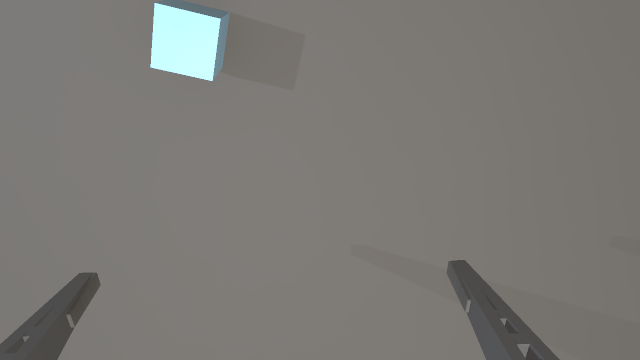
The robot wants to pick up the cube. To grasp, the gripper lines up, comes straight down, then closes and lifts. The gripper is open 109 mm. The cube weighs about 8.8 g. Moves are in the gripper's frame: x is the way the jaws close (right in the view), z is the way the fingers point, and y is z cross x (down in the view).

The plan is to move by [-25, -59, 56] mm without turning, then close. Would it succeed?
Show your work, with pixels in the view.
Open fingertips: [54, 50] and [354, 45]
Their height above the table: 11 mm
Way in: clear.
The fingers overlap it by 11 mm from their tips.
Width at the pads: 21 mm
Once gripped, the pads press on it about 10° from head-on.
Weight: about 8.8 g
Center of mass: [191, 38], 4 mm horizontally from the middle of where it's gripped
The pads can hold that.
Answer: Yes.
